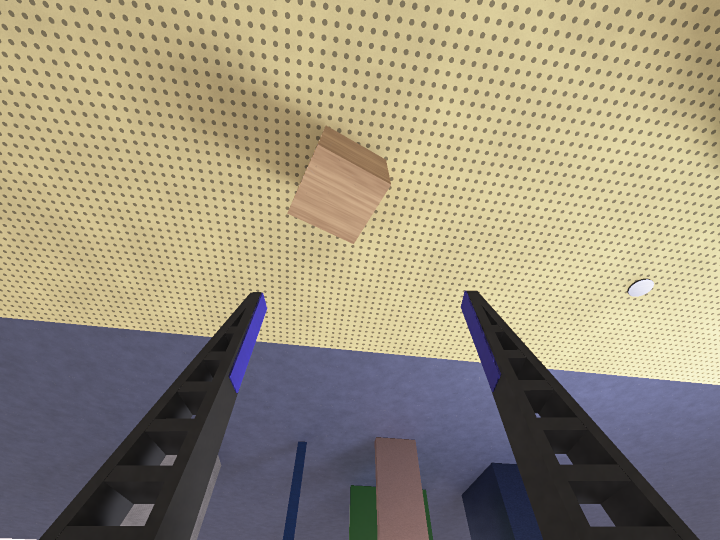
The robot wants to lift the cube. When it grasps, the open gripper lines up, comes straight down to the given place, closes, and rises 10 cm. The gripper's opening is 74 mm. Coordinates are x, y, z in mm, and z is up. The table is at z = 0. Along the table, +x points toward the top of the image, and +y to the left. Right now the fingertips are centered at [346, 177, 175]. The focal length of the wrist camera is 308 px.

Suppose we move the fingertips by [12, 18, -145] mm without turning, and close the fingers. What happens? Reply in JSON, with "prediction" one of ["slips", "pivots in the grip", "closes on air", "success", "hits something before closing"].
{"prediction": "slips"}

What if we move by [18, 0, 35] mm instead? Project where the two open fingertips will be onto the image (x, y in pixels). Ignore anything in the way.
[217, 341] and [513, 339]

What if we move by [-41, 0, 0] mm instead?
[281, 367] and [444, 366]

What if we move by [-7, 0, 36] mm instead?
[239, 400] and [489, 398]

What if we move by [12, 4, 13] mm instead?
[236, 300] and [469, 298]

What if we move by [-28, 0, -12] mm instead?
[282, 327] and [443, 326]

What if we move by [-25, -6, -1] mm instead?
[290, 341] and [463, 340]

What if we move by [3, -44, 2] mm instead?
[383, 297] and [588, 296]

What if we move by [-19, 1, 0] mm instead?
[272, 333] and [452, 332]
